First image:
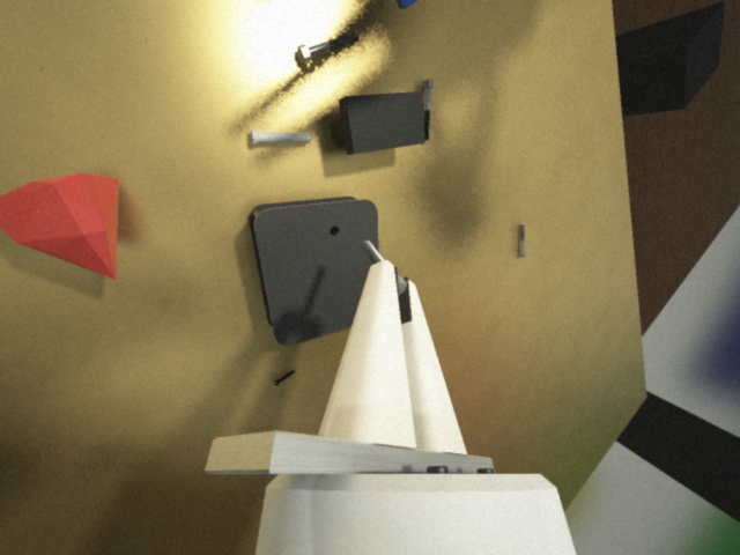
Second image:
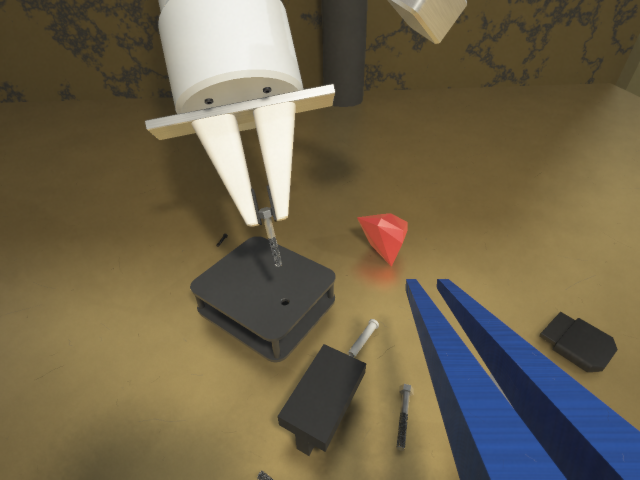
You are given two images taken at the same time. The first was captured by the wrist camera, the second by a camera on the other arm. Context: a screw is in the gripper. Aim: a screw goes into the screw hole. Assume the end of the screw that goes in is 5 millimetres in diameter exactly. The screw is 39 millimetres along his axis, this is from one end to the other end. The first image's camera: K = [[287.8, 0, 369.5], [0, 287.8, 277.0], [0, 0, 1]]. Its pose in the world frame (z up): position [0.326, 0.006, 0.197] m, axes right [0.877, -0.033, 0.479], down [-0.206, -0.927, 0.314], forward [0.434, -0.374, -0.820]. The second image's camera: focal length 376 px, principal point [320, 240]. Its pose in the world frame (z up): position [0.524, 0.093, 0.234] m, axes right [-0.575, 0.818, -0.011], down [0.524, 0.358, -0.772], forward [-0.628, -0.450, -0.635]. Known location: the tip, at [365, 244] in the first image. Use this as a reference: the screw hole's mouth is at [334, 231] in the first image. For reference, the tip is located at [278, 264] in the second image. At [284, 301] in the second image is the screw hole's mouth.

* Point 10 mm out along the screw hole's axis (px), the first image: [340, 234]
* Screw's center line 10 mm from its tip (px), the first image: [372, 253]
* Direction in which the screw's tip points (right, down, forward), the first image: [-0.37, -0.58, 0.73]
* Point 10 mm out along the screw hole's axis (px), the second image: [283, 292]
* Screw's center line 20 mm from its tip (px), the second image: [271, 237]
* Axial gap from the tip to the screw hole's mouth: 38.1 mm
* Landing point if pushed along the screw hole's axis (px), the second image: [282, 303]
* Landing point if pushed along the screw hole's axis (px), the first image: [337, 231]
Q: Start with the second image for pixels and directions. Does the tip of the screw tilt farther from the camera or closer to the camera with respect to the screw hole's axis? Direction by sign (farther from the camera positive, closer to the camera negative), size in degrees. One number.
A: -16
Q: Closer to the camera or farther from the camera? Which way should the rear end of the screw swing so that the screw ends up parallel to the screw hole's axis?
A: Closer
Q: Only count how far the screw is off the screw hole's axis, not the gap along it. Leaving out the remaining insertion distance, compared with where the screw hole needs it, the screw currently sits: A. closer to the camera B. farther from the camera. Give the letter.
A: A
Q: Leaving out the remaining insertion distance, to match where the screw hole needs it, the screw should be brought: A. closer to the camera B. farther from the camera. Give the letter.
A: B
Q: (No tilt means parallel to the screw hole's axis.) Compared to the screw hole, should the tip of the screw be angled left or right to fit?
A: Left.
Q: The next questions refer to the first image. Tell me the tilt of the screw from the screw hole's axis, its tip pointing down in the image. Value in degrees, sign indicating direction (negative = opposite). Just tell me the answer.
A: -17
